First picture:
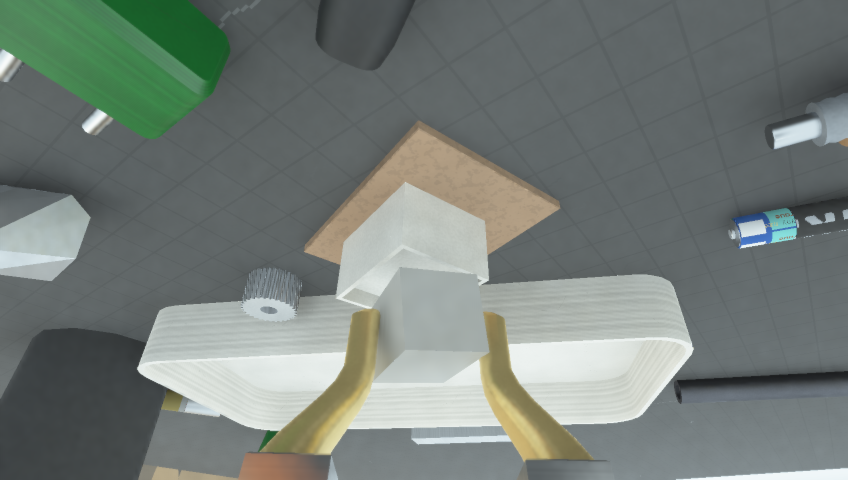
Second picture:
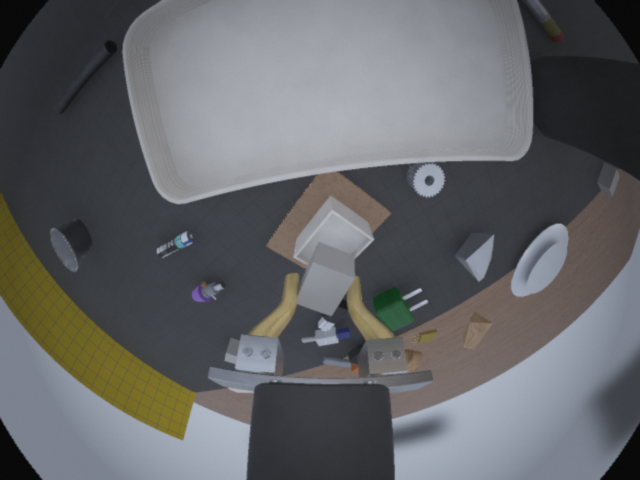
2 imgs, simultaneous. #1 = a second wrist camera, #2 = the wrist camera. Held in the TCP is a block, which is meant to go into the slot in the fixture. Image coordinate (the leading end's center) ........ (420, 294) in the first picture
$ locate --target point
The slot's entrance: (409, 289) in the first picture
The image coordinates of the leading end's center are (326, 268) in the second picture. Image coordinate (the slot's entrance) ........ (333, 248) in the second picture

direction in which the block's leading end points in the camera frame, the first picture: [-0.09, -0.87, 0.49]

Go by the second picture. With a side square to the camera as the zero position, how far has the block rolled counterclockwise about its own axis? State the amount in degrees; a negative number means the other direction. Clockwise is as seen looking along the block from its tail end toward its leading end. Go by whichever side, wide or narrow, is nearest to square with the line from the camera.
-14
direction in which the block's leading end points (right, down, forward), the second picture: [0.11, -0.46, 0.88]
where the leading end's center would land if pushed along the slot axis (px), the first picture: (420, 273)
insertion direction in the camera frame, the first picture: [0.02, -0.83, 0.56]
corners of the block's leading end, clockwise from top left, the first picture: (399, 267), (477, 274), (436, 315), (369, 311)
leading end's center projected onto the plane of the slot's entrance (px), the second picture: (326, 261)

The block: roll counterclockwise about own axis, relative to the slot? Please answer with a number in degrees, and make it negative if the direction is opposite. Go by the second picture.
+15

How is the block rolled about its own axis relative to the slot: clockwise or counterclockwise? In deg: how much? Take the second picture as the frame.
counterclockwise, 15°

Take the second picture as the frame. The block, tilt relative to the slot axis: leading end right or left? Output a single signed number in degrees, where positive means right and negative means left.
+6

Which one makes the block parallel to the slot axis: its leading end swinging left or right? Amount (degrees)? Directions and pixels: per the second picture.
left, 6°

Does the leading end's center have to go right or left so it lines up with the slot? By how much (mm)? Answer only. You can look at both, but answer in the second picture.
right, 4.3 mm

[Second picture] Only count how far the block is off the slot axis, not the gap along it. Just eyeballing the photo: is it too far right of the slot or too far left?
It's too far left.
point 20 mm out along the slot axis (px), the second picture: (334, 268)
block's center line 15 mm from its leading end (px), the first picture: (424, 343)

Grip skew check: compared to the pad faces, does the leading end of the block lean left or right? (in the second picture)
right

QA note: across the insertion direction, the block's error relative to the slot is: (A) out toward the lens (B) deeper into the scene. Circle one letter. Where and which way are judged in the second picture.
B

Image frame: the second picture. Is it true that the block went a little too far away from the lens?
Yes

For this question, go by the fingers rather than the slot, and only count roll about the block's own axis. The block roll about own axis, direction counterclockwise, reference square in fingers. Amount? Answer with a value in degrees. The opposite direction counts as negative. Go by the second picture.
-19
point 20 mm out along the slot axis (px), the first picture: (406, 348)
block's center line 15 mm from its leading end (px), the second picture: (324, 283)

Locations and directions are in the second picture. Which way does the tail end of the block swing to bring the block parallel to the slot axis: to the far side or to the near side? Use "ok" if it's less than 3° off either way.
far side
